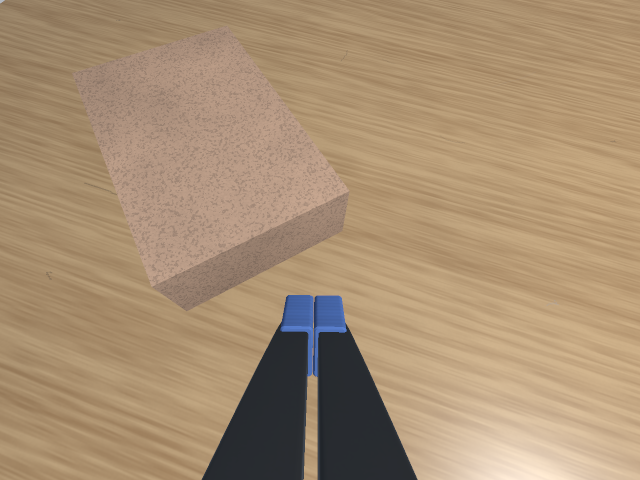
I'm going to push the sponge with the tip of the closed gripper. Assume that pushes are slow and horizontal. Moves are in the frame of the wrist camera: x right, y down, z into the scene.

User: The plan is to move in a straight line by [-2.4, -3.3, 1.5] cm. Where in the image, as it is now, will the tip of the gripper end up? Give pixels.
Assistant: [250, 221]

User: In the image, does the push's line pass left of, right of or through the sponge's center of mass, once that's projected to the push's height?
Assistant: Through it

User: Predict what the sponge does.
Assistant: It slides along with almost no turn.

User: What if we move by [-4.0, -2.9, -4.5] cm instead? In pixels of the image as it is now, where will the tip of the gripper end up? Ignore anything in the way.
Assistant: [99, 223]
